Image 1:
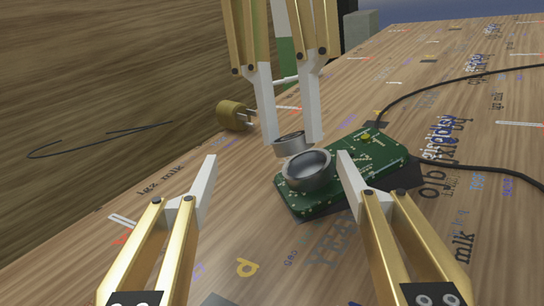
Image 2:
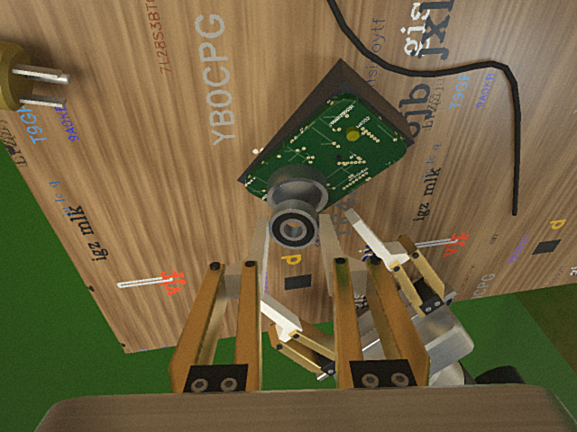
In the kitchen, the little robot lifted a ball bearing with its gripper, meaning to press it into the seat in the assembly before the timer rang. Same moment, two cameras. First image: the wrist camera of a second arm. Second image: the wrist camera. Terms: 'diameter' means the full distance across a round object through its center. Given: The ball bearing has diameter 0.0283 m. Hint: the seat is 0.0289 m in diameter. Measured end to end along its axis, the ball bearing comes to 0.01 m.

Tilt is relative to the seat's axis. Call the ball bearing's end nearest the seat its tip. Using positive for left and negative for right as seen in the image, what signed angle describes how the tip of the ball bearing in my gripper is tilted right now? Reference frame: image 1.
4°
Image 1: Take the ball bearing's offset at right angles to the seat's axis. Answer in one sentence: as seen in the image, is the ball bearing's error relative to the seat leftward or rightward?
Its error is leftward.
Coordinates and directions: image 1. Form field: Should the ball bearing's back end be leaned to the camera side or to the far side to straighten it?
The back end should be leaned 18° to the camera side.
